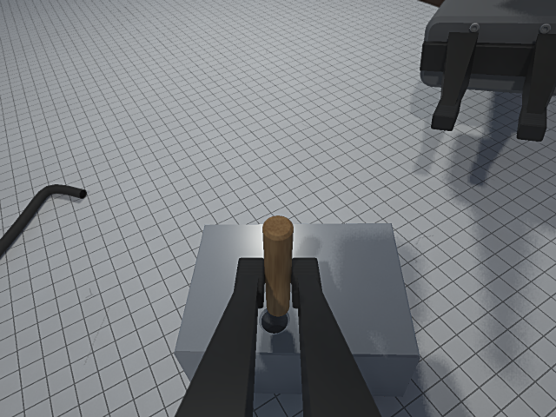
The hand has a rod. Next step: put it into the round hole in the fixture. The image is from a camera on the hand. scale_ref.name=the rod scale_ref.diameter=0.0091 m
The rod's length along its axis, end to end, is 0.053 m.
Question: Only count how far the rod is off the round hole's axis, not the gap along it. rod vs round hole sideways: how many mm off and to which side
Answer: 2.1 mm, right

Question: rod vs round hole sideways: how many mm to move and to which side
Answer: 2.1 mm, left

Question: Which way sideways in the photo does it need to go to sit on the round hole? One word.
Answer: left

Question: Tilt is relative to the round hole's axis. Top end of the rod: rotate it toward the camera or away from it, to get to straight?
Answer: Away

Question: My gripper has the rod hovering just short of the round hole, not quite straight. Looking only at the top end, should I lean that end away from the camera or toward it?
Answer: Away from the camera.

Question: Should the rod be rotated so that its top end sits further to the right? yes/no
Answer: no

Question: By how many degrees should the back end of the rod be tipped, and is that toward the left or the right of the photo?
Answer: 3°, toward the left.
